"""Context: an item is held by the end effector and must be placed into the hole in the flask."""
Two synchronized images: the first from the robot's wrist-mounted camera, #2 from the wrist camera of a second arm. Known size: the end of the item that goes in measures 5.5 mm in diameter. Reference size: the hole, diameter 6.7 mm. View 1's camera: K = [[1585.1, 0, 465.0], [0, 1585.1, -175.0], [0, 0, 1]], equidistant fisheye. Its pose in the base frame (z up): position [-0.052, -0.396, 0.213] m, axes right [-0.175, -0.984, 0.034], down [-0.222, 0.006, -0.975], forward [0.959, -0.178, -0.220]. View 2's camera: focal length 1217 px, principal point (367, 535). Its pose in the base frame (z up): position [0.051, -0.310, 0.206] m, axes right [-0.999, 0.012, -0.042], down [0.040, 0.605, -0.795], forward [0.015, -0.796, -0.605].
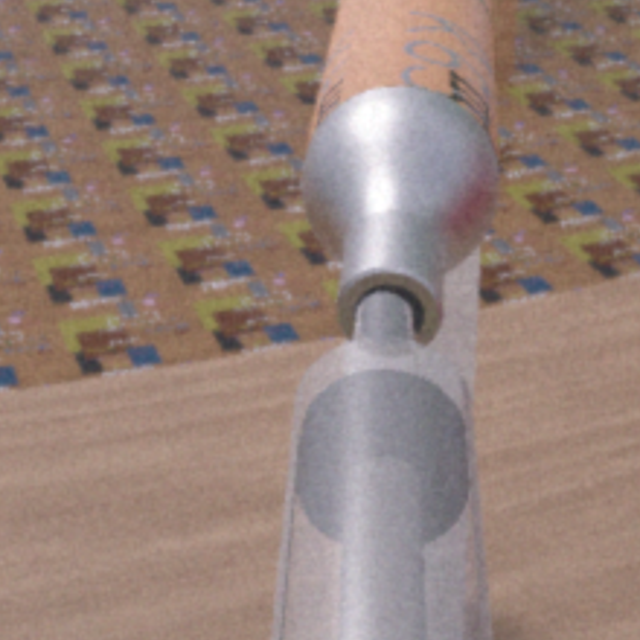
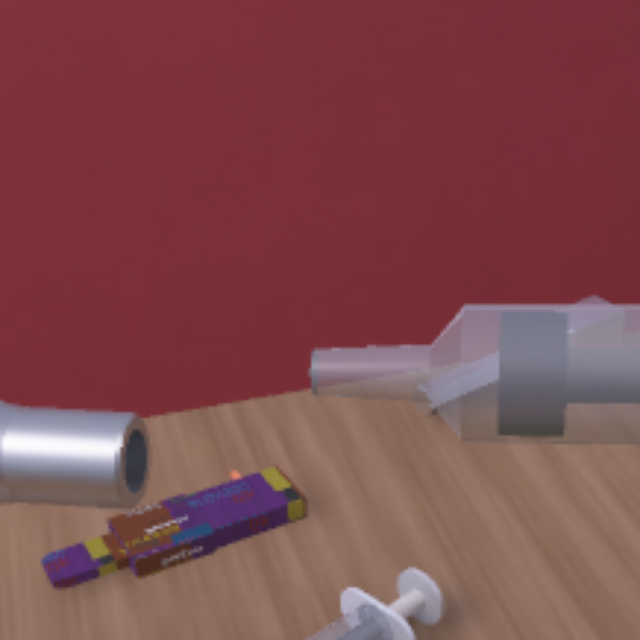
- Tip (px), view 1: (384, 316)
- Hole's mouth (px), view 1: (389, 314)
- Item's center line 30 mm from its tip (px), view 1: (382, 544)
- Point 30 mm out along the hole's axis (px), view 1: (372, 506)
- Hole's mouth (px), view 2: (135, 461)
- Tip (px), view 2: (314, 372)
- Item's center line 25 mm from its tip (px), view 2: (580, 375)
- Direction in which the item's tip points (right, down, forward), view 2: [-0.99, -0.03, 0.13]
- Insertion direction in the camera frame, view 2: [-0.99, -0.07, 0.15]
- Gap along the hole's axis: 19.5 mm
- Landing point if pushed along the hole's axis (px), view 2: (118, 363)
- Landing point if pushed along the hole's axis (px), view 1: (394, 207)

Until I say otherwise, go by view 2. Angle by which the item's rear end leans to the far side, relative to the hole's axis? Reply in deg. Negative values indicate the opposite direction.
1

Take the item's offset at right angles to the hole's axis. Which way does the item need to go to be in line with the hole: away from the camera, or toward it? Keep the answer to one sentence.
It needs to go away from the camera.

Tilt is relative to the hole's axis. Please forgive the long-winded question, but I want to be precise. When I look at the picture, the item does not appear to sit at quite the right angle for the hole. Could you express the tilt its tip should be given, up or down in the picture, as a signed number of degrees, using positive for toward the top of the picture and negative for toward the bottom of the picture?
+2°

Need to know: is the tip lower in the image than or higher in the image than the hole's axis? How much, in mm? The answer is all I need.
Higher, 9.7 mm

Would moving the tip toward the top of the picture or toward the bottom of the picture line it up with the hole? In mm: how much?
Down, 9.7 mm
